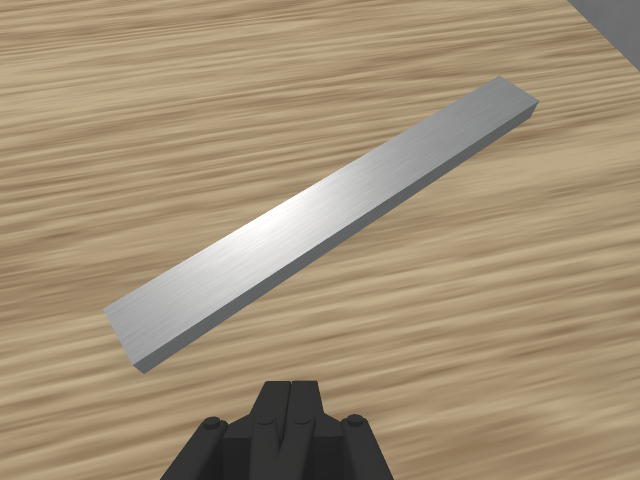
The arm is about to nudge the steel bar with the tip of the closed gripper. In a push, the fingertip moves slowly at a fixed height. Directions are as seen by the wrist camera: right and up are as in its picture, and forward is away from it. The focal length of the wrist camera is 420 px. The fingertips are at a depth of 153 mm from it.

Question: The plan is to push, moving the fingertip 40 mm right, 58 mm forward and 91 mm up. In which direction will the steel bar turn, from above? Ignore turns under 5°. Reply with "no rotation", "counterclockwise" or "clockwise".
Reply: no rotation

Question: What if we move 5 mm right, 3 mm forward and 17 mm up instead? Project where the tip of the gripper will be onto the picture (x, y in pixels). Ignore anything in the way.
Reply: [305, 362]

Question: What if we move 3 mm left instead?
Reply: [282, 411]
